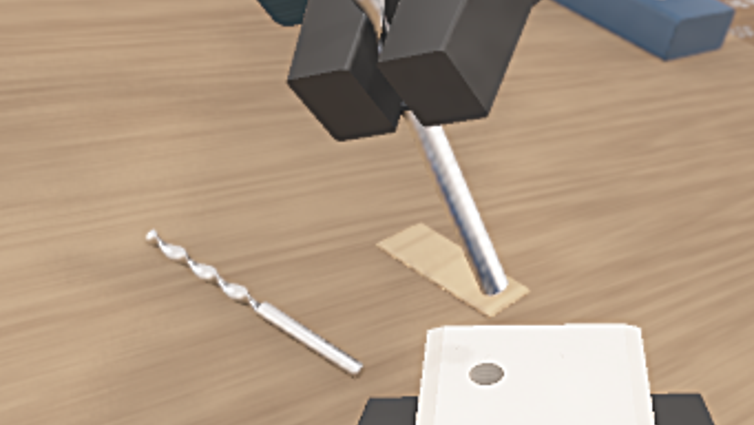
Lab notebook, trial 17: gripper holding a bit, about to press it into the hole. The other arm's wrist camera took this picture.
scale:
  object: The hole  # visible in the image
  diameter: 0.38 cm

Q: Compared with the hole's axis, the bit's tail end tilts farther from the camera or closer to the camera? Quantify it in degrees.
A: Farther, 1°

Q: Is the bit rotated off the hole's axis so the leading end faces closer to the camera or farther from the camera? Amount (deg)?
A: Closer, 1°

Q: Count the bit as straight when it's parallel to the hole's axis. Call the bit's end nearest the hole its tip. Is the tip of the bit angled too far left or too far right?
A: Too far right

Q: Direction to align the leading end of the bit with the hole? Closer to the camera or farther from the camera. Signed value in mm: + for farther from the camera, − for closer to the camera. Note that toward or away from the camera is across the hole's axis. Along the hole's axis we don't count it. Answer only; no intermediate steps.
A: -2.3

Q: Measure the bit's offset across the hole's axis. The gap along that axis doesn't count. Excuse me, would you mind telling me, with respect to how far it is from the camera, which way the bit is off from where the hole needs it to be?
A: Too far from the camera
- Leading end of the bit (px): (495,288)
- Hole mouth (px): (486,373)
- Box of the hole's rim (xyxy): [468, 362, 503, 385]
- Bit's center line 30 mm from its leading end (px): (385,38)
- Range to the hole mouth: 12.4 cm
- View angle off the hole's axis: 51°
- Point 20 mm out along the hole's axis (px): (480,213)
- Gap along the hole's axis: 9.3 mm
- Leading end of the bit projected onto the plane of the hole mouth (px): (497,359)
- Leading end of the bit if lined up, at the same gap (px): (483,302)
